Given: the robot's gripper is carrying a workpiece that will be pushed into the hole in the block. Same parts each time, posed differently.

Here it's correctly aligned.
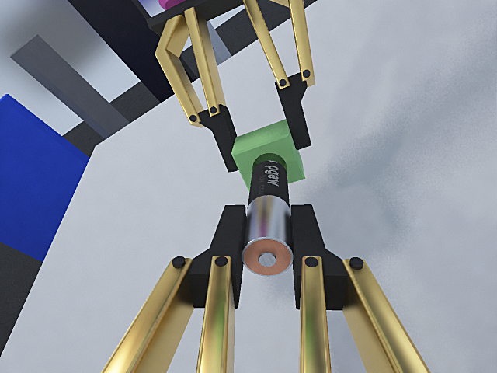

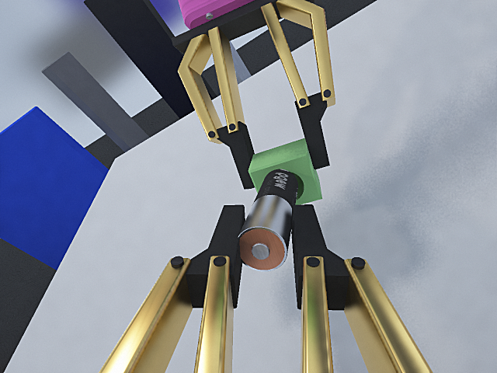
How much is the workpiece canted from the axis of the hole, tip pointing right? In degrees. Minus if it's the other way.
4

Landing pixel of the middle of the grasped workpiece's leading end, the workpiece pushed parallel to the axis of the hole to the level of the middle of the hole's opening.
(280, 183)

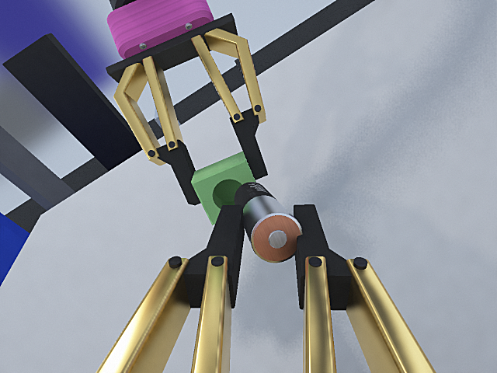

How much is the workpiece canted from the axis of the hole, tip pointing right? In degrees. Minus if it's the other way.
-4

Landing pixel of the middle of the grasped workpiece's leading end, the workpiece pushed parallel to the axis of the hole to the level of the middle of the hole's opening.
(250, 193)

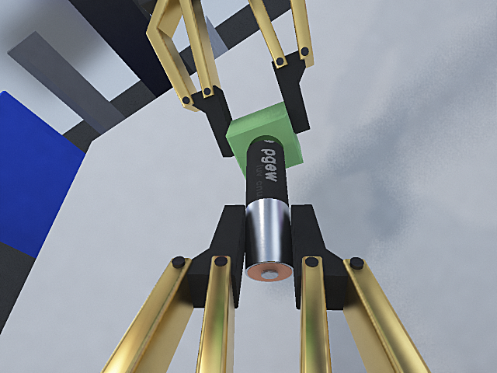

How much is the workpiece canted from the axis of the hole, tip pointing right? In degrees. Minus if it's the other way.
-4

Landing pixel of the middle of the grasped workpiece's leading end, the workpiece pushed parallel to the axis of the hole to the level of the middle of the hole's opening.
(265, 147)

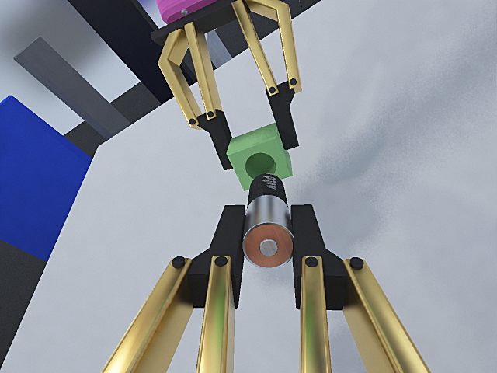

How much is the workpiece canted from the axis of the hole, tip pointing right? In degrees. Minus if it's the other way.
-1

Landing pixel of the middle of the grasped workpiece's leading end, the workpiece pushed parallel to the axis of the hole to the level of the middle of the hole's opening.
(267, 166)

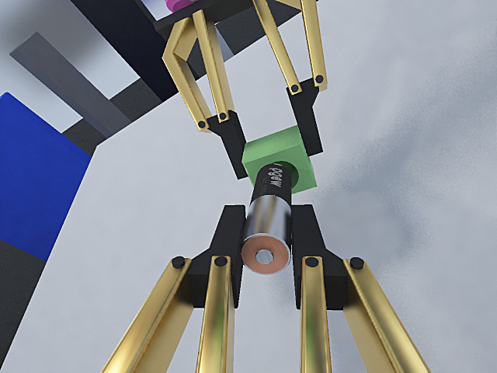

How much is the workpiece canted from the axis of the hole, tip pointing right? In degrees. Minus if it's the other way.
3

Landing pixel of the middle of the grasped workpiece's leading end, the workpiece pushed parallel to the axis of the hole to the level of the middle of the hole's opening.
(274, 176)

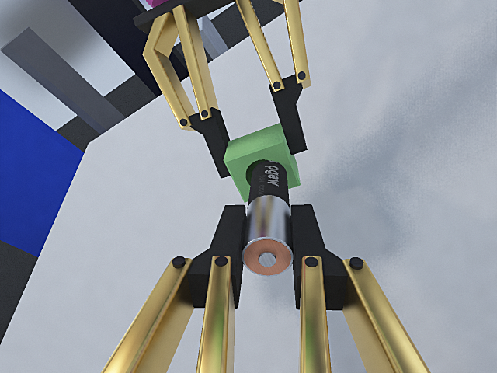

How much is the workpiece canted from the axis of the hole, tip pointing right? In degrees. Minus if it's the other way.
1

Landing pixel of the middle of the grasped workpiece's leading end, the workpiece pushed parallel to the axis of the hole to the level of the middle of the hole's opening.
(269, 175)
